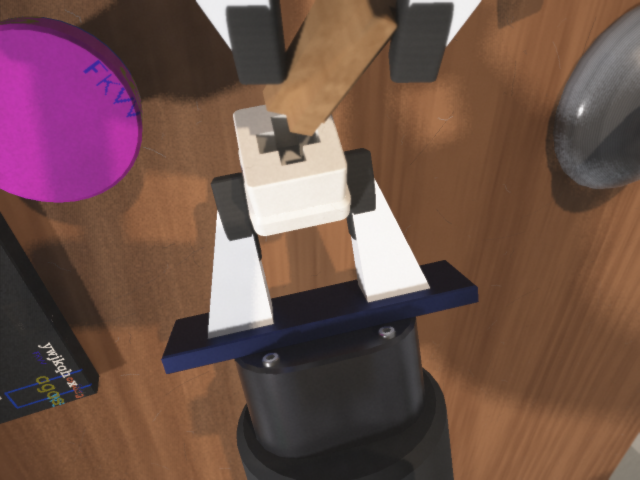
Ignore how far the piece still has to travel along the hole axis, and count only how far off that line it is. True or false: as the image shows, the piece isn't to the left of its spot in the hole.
True
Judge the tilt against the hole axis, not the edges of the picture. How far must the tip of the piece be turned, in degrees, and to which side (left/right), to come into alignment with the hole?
32 degrees, right
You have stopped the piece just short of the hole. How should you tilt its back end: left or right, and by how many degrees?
Left, 32°
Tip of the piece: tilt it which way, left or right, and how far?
32° to the right
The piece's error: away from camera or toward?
Toward the camera.
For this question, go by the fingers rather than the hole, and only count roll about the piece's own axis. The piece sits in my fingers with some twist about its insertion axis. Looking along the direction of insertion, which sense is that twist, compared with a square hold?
Counterclockwise
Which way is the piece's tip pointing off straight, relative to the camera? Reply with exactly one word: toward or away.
toward
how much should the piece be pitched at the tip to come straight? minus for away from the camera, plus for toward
-2°
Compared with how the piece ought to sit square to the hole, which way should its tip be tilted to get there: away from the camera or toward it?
Away from the camera
